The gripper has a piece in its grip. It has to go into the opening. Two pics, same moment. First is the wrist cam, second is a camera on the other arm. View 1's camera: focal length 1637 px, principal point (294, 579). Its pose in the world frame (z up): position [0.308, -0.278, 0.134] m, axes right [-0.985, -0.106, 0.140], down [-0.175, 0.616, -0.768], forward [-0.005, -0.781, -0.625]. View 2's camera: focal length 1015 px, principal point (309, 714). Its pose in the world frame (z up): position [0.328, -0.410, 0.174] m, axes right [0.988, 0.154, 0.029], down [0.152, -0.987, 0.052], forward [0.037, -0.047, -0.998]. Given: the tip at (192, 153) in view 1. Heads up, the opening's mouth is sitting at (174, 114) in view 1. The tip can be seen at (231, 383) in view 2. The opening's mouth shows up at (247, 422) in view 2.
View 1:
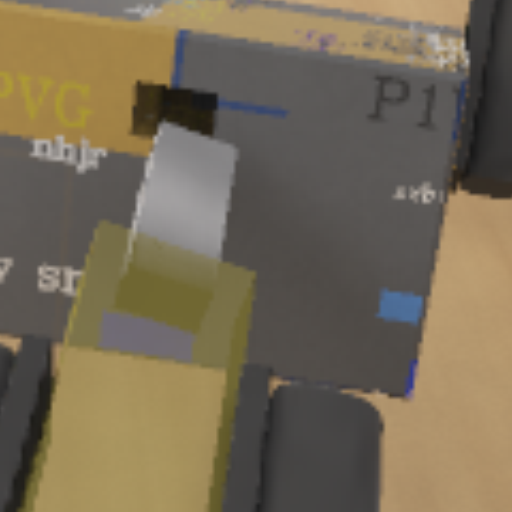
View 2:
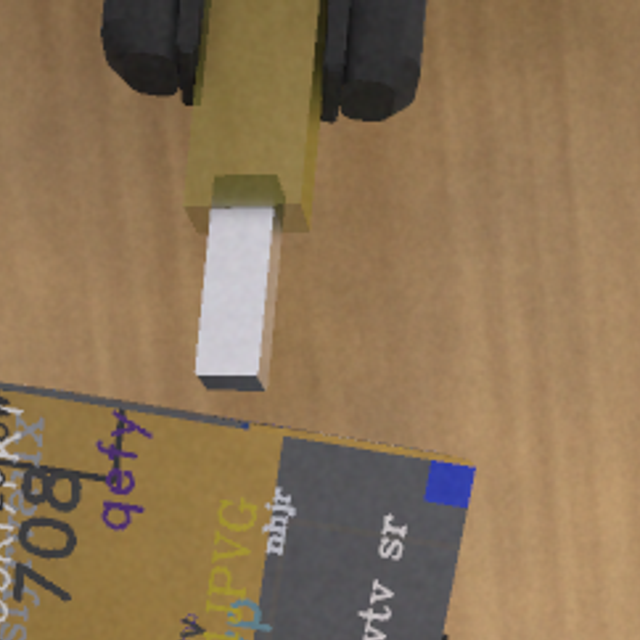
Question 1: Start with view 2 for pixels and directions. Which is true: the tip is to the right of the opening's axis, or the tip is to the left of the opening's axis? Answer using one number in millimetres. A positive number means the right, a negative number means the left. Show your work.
Tip at (231, 383), opening at (247, 422)
Gap along the axis ≈ 3.0 mm
Pushed straight in, it lands at (226, 418)
Its miss has a component of 21.1 px to the left
Scale that way ≈ 11.57 px/mm
Offset = 21.1 / 11.57 = 1.8 mm
=> -1.8

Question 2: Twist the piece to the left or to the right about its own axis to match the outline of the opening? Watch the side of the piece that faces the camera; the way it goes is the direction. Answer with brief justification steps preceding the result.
Across its tip, its midline runs from (200, 382) to (262, 383)
Matched to the opening, that would run from (199, 379) to (263, 386)
So it's rolled about 14° to the left
=> Right

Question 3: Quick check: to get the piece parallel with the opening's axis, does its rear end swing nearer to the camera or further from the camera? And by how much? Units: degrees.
Nearer, 20°

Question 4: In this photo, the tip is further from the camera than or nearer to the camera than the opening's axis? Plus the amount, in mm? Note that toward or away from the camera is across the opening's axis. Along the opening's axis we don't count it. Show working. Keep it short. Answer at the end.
View 2: tip at (231, 383), opening at (247, 422)
View 1: tip at (192, 153), opening at (174, 114)
Let g be the gap along the axis, d the offset away from view 2's camera, and s the offset to the right in view 2
s ≈ -1.8 mm
In view 2 it looks 3.0 mm out along the axis: 1.0 g + 0.01 d = 3.0
In view 1 it looks 1.2 mm out along the axis: 0.21 g + 0.79 d + 0.58 s = 1.2
Solving: g = 3.0 mm, d = 2.0 mm
=> Further, 2.0 mm

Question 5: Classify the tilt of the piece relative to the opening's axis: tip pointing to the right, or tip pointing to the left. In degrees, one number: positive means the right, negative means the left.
2

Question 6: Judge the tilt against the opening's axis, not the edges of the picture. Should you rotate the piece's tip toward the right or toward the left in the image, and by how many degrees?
Toward the left, 2°

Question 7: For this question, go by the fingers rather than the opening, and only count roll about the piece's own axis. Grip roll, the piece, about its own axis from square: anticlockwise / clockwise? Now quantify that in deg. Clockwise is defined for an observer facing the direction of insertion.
Clockwise, 14°
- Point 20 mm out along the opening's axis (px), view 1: (129, 168)
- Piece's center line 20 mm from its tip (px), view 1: (159, 320)
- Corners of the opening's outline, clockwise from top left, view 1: (135, 80), (218, 93), (212, 148), (130, 135)
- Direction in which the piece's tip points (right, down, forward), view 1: [0.06, -0.71, 0.70]
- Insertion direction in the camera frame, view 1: [0.07, -0.42, 0.90]
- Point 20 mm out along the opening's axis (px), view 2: (282, 167)
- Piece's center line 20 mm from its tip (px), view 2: (252, 162)
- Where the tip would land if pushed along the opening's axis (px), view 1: (197, 145)

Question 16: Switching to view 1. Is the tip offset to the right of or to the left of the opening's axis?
Right

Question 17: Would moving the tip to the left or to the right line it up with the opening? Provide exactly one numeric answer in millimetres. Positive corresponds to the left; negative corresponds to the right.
1.6
